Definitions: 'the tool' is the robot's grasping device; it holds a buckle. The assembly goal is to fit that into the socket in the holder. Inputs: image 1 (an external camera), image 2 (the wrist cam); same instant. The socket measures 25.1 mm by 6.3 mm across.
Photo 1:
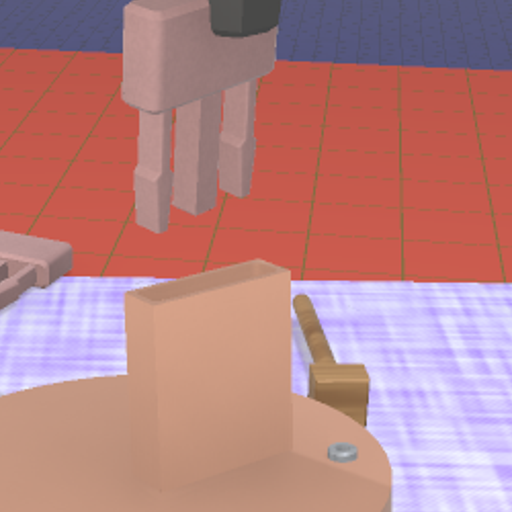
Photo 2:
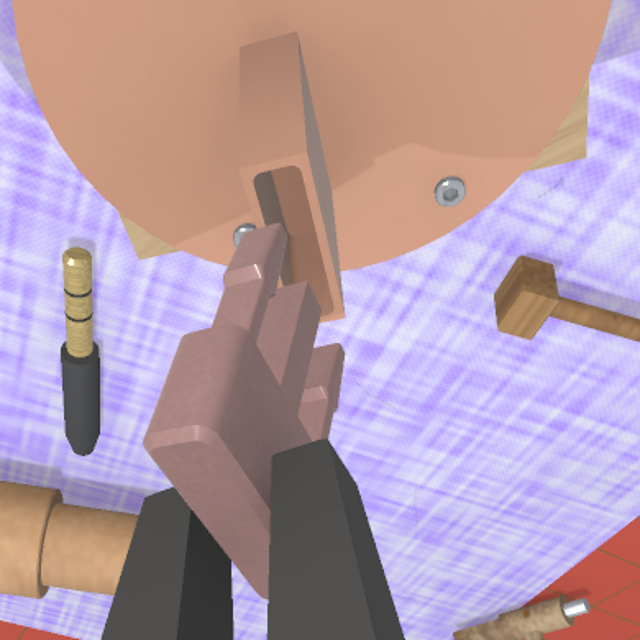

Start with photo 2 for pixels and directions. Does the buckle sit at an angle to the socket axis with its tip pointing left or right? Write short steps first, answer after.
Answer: Tip at (296,297)
30 mm back along its center line: (249,479)
If it were straight, that would be at (307,482)
The difference has a component of 57.8 px left
At about 9.5 px/mm, that's 57.8 / 9.5 = 6.1 mm
Its back end leans asin(6.1 / 30) = 12° that way, so its tip points right
Answer: Right
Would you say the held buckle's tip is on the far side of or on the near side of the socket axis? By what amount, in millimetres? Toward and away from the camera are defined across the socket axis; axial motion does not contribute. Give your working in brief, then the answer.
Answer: Photo 2: tip at (296,297), socket at (296,249)
Photo 1: tip at (194,208), socket at (208,281)
Let g be the gap along the axis, d the offset away from photo 2's camera, and s the offset to the right in photo 2
s ≈ -0.3 mm
In photo 2 it looks 5.9 mm out along the axis: 0.59 g + 0.8 d = 5.9
In photo 1 it looks 11.9 mm out along the axis: 0.95 g + 0.14 d + 0.28 s = 11.9
Solving: g = 12.9 mm, d = -2.2 mm
Answer: Near side, 2.2 mm
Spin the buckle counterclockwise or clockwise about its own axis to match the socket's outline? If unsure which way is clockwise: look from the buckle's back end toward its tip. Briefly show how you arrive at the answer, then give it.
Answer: Across its tip, its midline runs from (278,302) to (315,292)
Matched to the socket, that would run from (277,299) to (316,296)
So it's rolled about 11° counterclockwise
Answer: Clockwise
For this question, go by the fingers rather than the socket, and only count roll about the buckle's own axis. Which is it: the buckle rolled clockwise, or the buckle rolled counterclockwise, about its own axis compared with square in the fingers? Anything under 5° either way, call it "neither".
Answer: neither
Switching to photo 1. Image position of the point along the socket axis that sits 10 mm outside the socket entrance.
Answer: (206,223)
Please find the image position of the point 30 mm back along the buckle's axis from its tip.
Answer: (202,30)
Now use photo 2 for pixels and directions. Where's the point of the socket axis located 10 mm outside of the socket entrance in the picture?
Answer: (299,296)
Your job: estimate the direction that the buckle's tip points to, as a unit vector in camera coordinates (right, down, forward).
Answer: [0.20, -0.77, 0.60]
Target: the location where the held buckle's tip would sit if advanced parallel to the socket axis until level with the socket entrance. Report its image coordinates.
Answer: (293,235)
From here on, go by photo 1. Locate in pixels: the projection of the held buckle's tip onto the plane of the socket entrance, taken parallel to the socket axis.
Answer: (196,284)
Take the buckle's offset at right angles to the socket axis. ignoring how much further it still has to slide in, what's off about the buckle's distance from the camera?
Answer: it's too close
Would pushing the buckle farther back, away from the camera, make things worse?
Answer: No
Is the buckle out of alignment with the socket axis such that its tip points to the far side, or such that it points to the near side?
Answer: Far side
